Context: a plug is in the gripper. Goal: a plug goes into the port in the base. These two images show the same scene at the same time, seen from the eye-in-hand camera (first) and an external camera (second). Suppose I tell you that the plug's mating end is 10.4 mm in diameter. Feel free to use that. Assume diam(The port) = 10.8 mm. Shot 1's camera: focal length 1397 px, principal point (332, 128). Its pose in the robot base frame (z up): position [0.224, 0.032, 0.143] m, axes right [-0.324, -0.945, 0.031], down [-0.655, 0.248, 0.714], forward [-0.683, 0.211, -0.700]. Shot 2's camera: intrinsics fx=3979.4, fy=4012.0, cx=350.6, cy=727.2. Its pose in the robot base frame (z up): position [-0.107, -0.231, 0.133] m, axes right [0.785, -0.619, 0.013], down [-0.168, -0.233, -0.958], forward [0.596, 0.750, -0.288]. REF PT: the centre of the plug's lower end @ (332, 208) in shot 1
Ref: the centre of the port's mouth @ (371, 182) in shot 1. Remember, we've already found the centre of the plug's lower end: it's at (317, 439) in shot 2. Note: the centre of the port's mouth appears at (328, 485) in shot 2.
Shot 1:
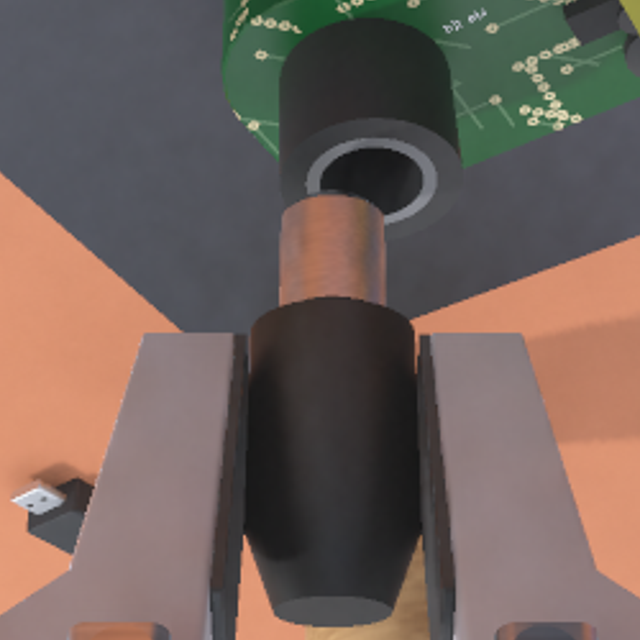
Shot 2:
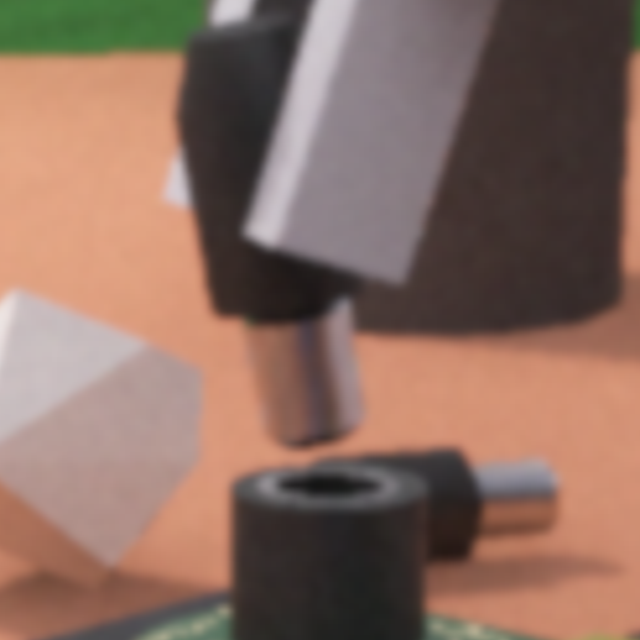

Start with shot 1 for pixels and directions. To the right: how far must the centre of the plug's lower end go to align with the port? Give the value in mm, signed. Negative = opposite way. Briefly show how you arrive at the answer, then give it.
Leading end at (332, 208), port at (371, 182)
Gap along the axis ≈ 3.6 mm
Pushed straight in, it lands at (331, 182)
Its miss has a component of 39.9 px to the left
Scale that way ≈ 9.71 px/mm
Offset = 39.9 / 9.71 = 4.1 mm
=> 4.1

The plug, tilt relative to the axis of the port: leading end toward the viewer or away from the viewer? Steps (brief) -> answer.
If it were straight, the plug would be seen about 49° from end-on
It's seen about 60° from end-on
Its rear end leans 60 - 49 = 11° away from the viewer, so its leading end points toward the viewer
=> Toward

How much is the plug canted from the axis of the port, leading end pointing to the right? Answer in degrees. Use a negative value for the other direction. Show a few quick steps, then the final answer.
Leading end at (332, 208)
30 mm back along its center line: (332, 499)
If it were straight, that would be at (343, 471)
The difference has a component of 13.6 px to the left
At about 11.41 px/mm, that's 13.6 / 11.41 = 1.2 mm
Its rear end leans asin(1.2 / 30) = 2° that way, so its leading end points to the right
=> 2

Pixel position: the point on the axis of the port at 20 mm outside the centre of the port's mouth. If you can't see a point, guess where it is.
(382, 342)

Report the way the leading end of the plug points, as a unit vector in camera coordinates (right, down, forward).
[0.00, -0.83, 0.55]

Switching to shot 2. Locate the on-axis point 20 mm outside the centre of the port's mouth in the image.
(331, 276)

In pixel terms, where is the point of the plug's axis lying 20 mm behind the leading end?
(279, 235)

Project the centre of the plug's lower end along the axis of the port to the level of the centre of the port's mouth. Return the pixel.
(317, 476)

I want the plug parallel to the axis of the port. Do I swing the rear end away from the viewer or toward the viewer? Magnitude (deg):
2° away

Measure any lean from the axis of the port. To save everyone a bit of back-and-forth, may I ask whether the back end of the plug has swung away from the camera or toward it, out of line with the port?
Toward
